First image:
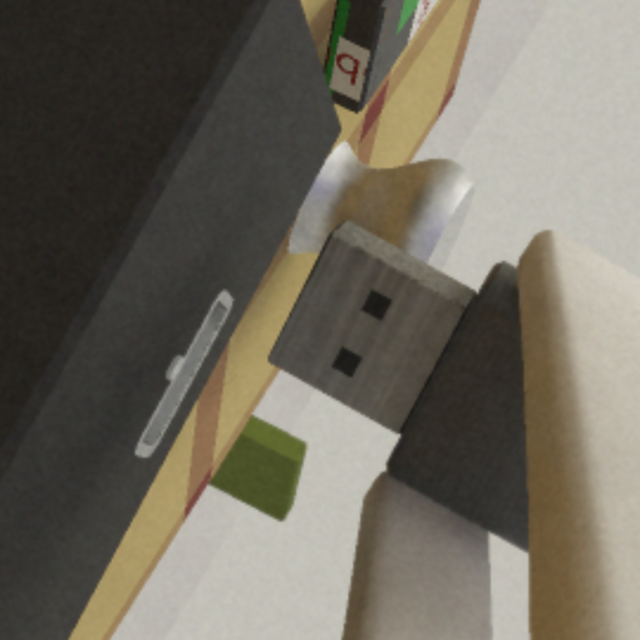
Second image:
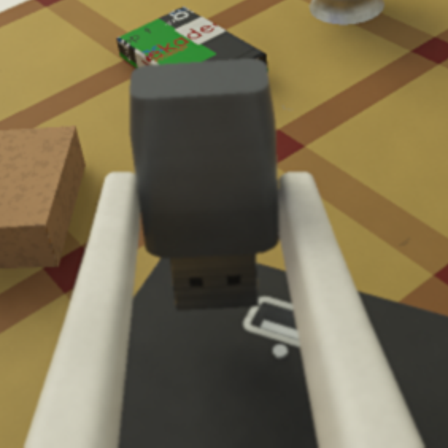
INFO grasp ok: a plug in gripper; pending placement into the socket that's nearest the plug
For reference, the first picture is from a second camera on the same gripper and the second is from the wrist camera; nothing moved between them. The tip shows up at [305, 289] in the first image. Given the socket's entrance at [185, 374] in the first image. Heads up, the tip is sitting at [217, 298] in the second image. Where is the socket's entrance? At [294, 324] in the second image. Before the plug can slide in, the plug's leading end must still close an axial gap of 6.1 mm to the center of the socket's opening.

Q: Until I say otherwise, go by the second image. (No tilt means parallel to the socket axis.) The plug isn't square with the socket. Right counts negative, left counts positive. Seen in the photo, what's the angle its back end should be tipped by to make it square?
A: 4°
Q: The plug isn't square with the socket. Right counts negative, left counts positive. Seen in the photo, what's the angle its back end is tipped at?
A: -4°
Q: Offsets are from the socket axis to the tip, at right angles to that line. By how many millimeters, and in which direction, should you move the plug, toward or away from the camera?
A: 1.4 mm toward the camera
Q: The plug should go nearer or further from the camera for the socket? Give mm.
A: Nearer, 1.4 mm.
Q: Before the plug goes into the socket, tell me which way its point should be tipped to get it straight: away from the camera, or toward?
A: Away
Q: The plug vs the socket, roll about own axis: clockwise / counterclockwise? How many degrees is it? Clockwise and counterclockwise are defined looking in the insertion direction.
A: counterclockwise, 28 degrees
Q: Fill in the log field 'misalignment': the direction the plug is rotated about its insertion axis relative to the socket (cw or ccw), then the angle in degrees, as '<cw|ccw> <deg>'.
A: ccw 28
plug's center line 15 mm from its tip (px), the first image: [473, 382]
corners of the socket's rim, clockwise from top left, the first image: [217, 299], [227, 309], [153, 447], [140, 443]
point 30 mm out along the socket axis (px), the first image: [523, 547]
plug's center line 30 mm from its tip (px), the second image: [203, 129]
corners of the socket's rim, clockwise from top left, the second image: [262, 300], [340, 324], [328, 350], [248, 325]
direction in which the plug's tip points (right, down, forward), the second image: [0.08, 0.86, 0.51]
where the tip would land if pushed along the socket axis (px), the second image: [221, 326]
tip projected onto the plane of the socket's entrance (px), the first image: [236, 255]
